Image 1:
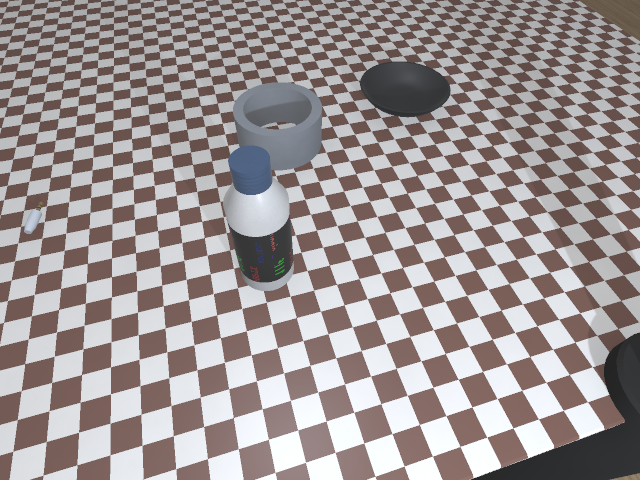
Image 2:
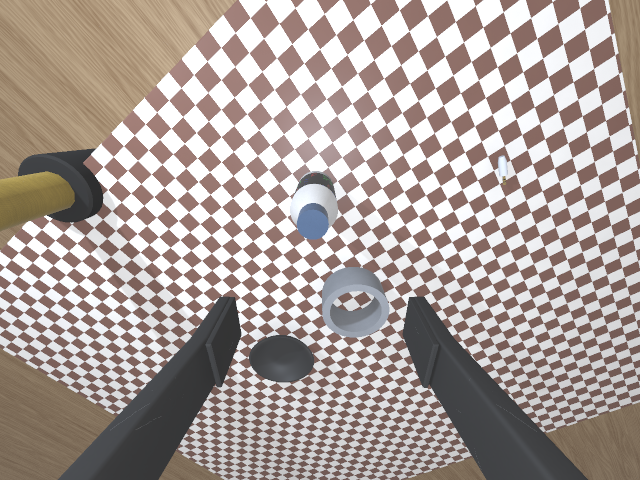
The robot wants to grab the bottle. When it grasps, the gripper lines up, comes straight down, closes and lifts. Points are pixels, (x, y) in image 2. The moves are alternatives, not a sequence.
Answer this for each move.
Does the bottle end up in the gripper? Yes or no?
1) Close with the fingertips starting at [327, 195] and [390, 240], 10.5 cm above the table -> No
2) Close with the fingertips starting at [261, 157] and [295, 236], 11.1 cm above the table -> No
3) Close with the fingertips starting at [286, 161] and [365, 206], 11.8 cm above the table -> No
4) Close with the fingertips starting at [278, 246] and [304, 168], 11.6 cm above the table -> No
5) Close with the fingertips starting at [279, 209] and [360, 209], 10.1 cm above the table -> Yes
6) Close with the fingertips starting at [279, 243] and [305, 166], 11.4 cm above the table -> No
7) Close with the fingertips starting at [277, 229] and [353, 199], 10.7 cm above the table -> Yes
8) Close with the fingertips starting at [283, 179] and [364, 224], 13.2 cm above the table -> No
